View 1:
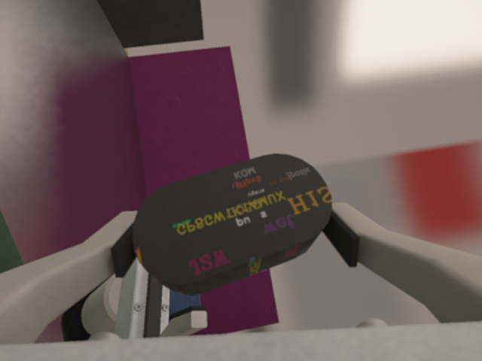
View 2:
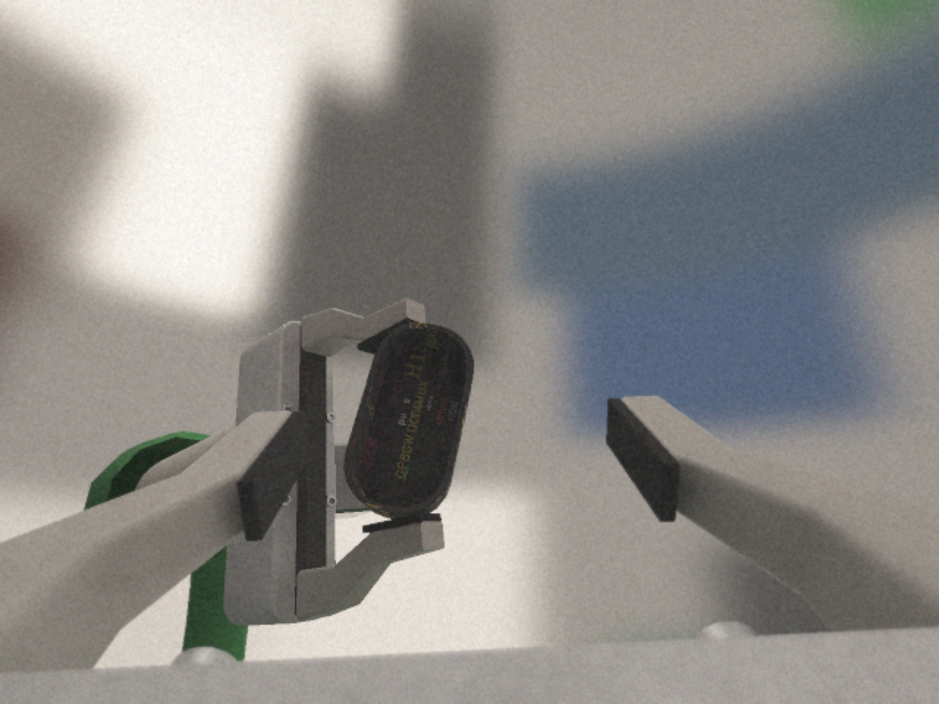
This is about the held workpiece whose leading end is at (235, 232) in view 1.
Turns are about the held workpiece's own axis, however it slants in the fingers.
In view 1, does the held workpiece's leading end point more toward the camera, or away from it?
Away

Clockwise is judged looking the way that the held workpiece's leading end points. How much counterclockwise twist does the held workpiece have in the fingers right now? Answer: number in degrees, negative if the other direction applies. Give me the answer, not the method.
18

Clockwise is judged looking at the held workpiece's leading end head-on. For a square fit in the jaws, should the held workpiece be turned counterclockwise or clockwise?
Counterclockwise

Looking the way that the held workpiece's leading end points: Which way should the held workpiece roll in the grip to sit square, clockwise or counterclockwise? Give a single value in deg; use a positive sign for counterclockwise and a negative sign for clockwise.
-18
